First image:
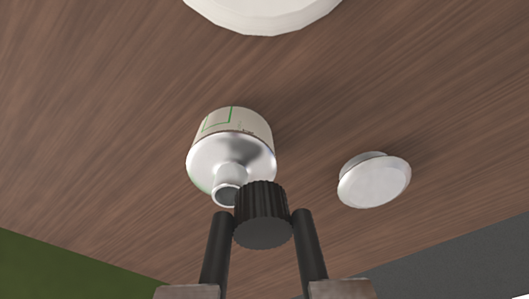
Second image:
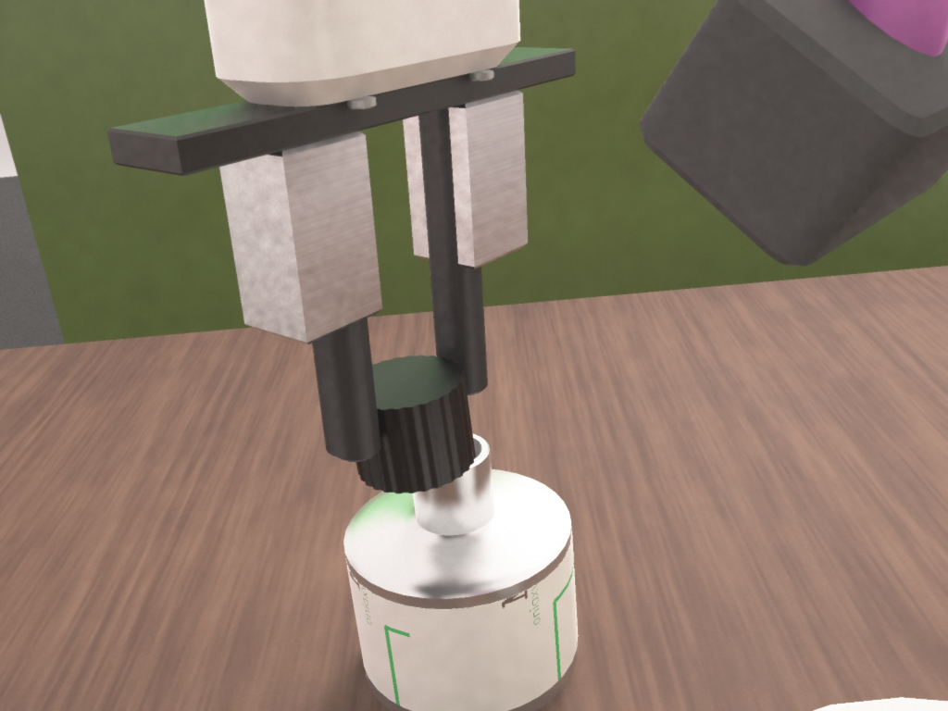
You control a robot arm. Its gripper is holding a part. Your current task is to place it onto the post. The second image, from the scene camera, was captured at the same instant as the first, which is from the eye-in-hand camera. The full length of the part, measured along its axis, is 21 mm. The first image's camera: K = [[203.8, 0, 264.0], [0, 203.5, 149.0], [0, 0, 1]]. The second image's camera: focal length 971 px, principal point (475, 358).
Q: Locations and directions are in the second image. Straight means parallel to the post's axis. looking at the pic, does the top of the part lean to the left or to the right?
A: left
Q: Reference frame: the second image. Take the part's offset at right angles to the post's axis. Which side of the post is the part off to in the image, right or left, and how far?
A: Left, 7.8 mm
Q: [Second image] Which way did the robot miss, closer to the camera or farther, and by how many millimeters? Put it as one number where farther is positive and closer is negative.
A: -16.9 mm
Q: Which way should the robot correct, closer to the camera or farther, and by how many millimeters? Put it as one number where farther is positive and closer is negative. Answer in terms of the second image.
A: +16.9 mm
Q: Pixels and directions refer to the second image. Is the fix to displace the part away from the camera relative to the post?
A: Yes
